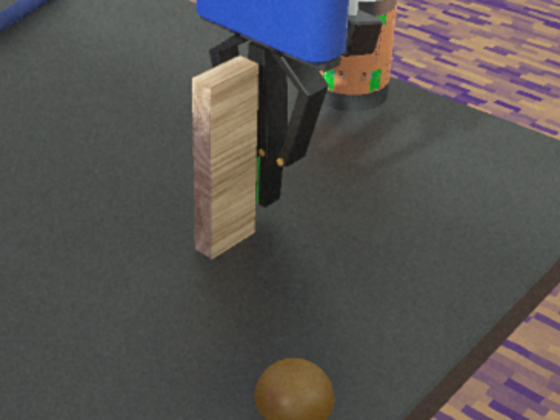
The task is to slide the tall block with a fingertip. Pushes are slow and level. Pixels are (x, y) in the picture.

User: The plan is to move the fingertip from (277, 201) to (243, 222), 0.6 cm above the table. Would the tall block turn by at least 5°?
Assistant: No.
